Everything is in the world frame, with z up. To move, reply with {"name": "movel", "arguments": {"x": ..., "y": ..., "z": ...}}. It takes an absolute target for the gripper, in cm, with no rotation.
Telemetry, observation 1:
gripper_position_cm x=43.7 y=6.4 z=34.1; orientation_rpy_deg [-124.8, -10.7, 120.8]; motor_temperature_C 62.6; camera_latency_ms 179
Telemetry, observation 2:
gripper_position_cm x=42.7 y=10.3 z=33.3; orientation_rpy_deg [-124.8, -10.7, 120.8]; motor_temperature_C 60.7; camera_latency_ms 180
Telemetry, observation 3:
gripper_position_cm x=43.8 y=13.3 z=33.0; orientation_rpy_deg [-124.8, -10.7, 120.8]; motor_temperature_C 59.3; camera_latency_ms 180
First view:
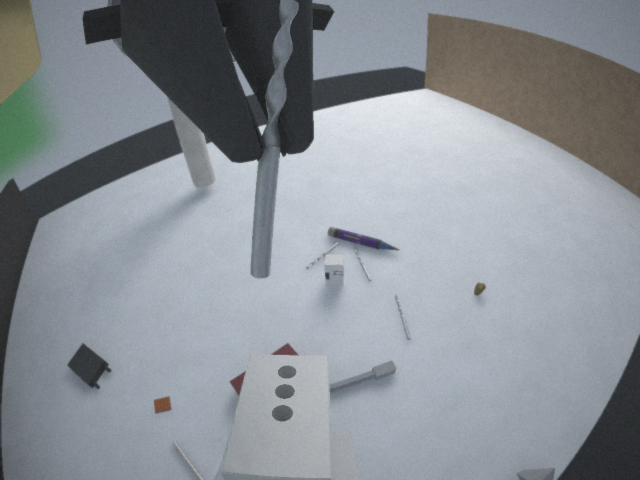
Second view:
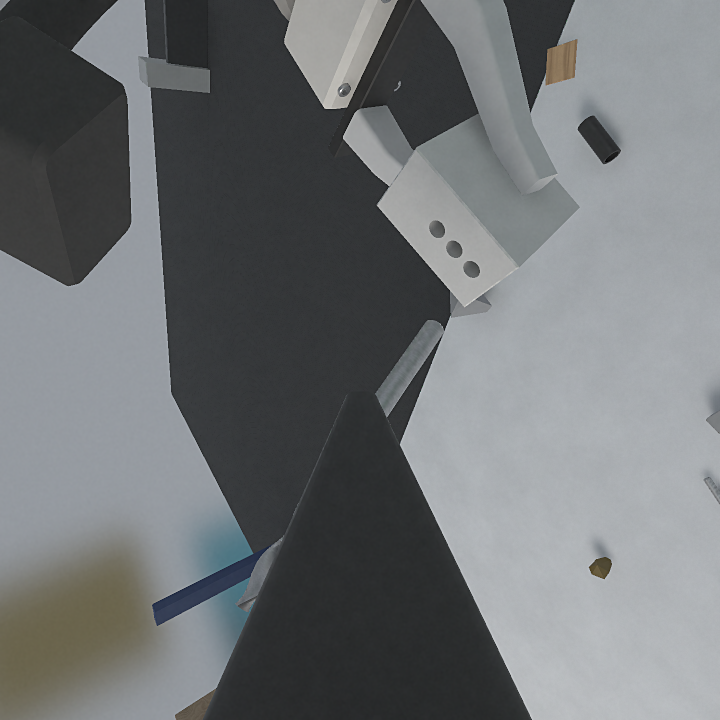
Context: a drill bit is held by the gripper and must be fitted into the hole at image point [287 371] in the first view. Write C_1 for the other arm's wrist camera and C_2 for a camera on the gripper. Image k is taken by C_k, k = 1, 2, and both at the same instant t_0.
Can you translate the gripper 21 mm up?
{"name": "movel", "arguments": {"x": 43.8, "y": 13.3, "z": 35.1}}
